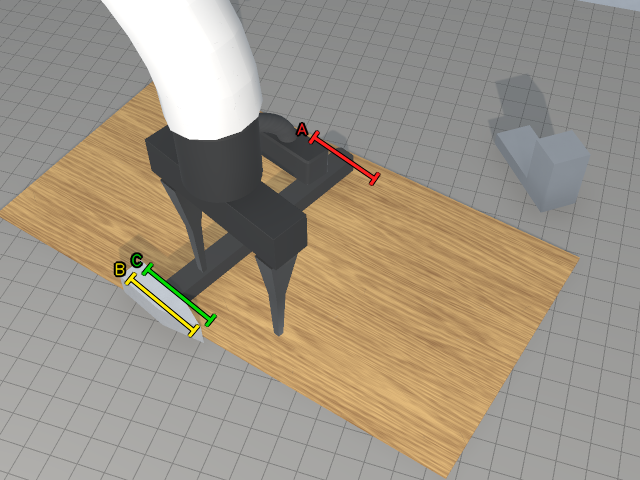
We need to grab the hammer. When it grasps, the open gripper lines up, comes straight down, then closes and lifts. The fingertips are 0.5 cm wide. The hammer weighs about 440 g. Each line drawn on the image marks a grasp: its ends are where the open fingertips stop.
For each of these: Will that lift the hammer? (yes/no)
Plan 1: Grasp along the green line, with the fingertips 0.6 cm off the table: yes
